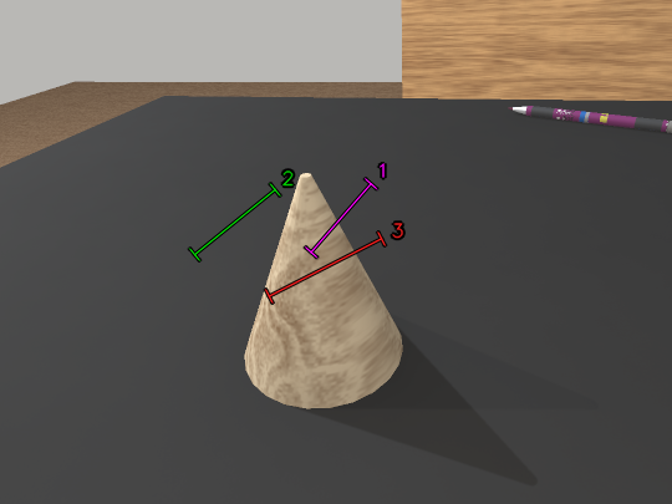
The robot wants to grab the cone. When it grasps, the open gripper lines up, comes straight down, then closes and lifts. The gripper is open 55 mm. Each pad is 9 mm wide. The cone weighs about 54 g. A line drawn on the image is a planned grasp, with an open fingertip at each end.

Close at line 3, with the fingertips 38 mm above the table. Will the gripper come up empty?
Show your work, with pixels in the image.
Open fingertips: (269, 296) and (381, 238)
Way in: clear.
The fingers overlap it by 38 mm from their tips.
Width at the pads: 33 mm
Once gripped, the pads press on it about 20° from head-on.
Weight: about 54 g
Center of mass: (319, 306), 2 mm horizontally from the middle of where it's gripped
The pads can hold that.
Answer: No
